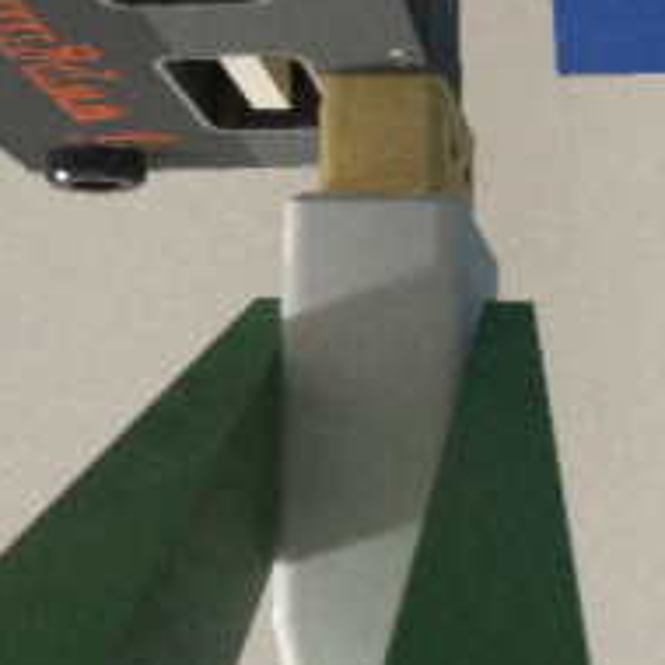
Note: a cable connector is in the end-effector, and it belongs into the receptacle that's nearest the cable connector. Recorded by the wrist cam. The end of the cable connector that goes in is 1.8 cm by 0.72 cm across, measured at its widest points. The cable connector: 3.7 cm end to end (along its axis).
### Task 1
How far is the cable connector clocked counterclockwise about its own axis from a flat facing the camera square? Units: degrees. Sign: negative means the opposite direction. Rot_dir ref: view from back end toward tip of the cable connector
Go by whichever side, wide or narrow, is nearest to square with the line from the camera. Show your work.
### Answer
Across its tip, its midline runs from [343, 106] to [462, 107]
Square to the camera, that would run from [342, 104] to [462, 109]
So it's rolled about 8° counterclockwise
Answer: 8
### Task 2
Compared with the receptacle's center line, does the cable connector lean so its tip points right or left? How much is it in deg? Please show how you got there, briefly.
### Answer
Tip at [402, 106]
30 mm back along its center line: [389, 610]
If it were straight, that would be at [411, 610]
The difference has a component of 21.9 px left
At about 16.91 px/mm, that's 21.9 / 16.91 = 1.3 mm
Its back end leans asin(1.3 / 30) = 2° that way, so its tip points right
Answer: right, 2 degrees
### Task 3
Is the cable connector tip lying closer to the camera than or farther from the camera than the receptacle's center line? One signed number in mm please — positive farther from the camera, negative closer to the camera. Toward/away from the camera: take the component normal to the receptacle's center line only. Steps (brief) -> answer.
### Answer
Tip at [402, 106], receptacle at [254, 95]
Gap along the axis ≈ 0.3 mm
Pushed straight in, it lands at [402, 101]
Its miss has a component of 6.3 px farther from the camera
Scale that way ≈ 3.86 px/mm
Offset = 6.3 / 3.86 = 1.6 mm
Answer: 1.6
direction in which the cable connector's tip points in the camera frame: [0.03, -1.00, 0.02]
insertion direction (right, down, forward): [-0.02, -1.00, 0.03]
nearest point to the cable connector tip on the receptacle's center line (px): [254, 100]
